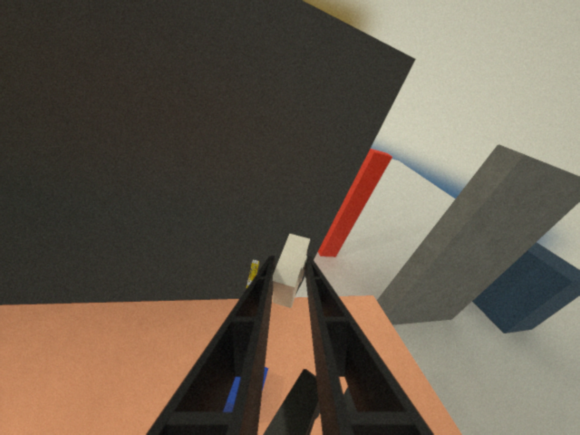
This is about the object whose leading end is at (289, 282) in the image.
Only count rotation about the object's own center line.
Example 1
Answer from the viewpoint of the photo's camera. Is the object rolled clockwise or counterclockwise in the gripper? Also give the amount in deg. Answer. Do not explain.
Clockwise, 16.8 degrees

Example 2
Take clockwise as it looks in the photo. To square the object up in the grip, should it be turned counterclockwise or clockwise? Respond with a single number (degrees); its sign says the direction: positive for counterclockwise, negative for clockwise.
16.8

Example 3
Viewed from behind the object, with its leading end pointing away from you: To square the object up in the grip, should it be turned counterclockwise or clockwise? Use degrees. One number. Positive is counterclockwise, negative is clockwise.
16.8
